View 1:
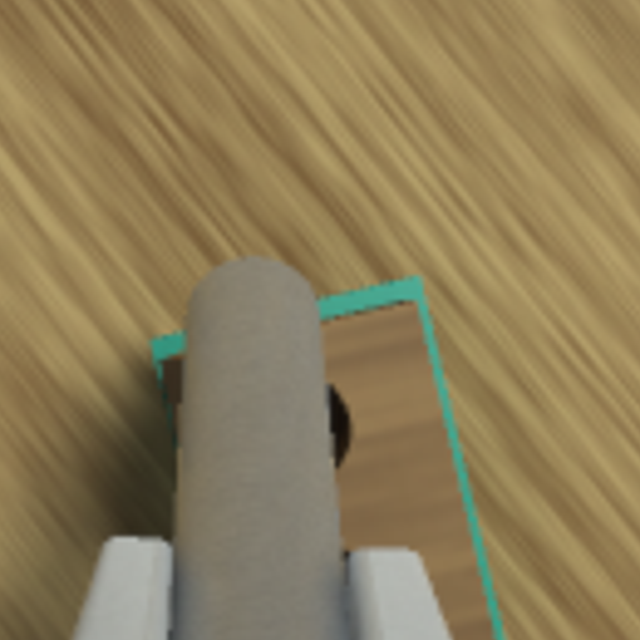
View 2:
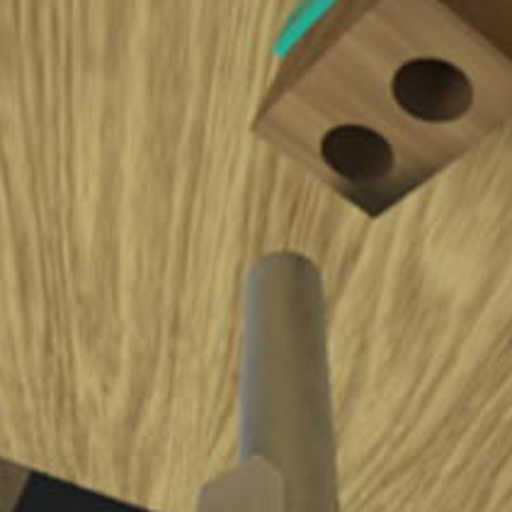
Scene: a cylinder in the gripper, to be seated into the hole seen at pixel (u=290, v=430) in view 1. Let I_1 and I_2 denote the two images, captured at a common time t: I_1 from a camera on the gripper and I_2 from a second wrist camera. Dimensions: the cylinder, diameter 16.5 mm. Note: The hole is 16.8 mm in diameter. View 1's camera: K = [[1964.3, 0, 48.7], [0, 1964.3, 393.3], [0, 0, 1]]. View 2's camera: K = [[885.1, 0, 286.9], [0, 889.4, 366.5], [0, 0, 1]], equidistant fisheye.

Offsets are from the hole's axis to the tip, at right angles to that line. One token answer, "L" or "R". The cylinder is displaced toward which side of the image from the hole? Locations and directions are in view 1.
L
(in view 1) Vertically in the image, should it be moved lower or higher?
Lower
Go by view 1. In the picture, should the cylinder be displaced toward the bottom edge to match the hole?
Yes
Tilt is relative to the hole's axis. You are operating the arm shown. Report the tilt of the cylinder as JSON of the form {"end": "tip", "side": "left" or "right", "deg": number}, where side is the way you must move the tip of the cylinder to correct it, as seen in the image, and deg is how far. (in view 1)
{"end": "tip", "side": "right", "deg": 2}
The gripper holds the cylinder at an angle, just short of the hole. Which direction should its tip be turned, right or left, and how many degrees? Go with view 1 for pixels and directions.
Right, 2 degrees
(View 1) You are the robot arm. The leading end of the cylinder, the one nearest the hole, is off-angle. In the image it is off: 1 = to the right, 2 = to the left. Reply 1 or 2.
2
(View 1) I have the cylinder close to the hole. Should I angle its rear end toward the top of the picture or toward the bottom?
Top
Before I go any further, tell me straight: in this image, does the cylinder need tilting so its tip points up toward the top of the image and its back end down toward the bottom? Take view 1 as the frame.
No
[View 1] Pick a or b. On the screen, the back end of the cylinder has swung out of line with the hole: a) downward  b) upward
a
